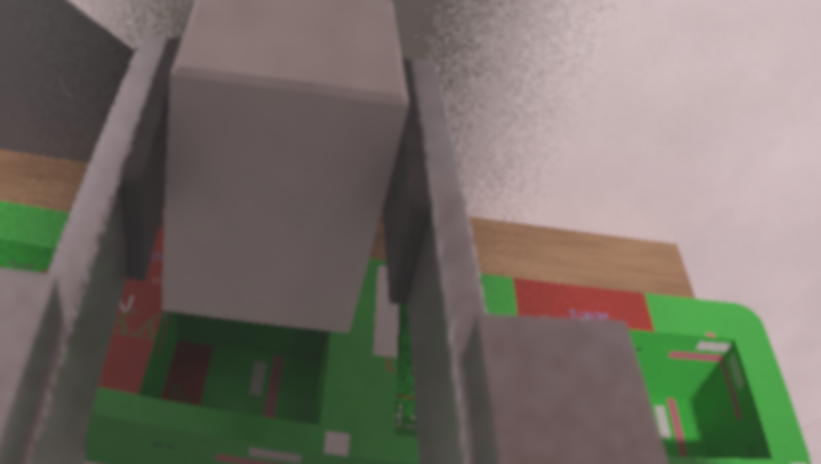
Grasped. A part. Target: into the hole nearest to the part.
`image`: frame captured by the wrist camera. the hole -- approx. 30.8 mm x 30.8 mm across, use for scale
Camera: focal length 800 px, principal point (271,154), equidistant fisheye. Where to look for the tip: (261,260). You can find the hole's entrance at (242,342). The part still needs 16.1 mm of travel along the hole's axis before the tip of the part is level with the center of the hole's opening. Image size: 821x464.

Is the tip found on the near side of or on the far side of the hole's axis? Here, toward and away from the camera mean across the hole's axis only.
Far side
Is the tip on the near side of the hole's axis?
No
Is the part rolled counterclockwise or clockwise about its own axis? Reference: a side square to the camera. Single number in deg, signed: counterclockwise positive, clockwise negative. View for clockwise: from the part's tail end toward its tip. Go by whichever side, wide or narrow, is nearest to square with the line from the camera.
+2
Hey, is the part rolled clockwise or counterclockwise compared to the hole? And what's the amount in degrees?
4° counterclockwise
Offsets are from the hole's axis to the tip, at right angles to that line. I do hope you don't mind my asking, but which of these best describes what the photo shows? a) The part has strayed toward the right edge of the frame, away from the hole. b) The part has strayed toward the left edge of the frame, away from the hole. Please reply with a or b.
a
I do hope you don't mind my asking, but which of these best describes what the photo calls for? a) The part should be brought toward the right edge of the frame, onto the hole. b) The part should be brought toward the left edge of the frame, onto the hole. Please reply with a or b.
b
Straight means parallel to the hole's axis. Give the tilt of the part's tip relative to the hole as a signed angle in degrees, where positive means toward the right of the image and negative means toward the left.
-2°
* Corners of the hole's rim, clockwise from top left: (176,269), (334,293), (320,425), (137,395)
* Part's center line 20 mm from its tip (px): (275,167)
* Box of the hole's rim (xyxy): [137, 269, 334, 425]
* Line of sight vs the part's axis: 46°
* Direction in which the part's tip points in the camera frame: [-0.11, 0.79, 0.60]
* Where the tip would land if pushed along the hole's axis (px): (255,323)
